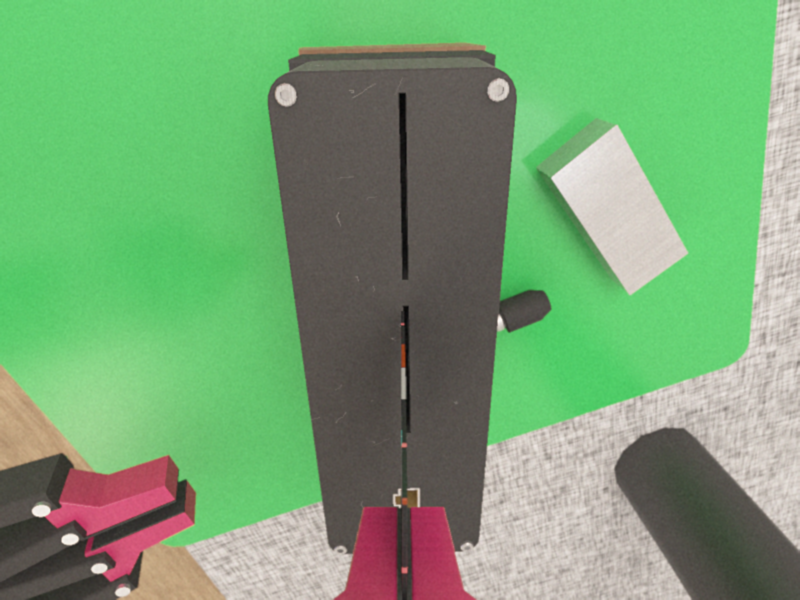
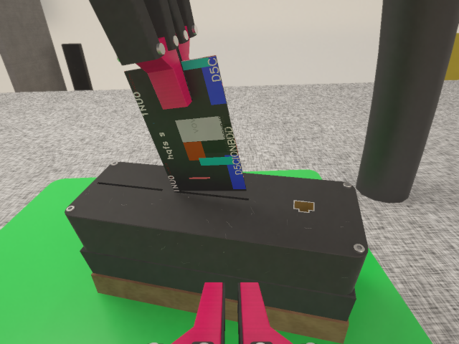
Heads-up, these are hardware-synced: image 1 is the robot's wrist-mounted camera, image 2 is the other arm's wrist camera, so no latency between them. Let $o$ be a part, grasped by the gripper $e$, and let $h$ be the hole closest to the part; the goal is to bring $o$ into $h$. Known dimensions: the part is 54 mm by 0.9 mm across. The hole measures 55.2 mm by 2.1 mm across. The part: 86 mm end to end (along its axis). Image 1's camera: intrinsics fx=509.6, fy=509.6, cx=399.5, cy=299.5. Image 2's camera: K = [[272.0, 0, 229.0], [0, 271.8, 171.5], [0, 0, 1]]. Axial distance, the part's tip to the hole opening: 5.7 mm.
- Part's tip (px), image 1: (402, 384)
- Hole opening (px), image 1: (407, 374)
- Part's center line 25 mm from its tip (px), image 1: (402, 426)
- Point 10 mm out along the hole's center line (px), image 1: (407, 392)
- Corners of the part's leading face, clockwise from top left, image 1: (401, 314), (403, 314), (403, 447), (401, 447)
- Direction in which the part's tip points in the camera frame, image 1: [0.00, -0.34, 0.94]
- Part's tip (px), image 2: (208, 190)
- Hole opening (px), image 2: (210, 195)
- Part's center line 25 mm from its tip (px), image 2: (199, 161)
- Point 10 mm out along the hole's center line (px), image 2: (208, 184)
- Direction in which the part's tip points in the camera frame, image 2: [0.21, 0.80, 0.56]
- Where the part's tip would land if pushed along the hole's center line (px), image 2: (209, 196)
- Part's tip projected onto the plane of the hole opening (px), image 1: (402, 374)
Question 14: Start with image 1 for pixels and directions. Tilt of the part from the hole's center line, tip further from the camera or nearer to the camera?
Further
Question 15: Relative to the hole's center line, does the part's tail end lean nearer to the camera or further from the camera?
Nearer
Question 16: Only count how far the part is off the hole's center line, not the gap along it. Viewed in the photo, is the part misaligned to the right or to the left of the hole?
Left
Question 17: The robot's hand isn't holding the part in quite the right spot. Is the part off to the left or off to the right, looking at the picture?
It's off to the left.
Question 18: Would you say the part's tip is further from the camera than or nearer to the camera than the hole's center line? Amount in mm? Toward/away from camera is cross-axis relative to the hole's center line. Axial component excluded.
0.0 mm
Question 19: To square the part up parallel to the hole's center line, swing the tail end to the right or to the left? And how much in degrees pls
0 degrees
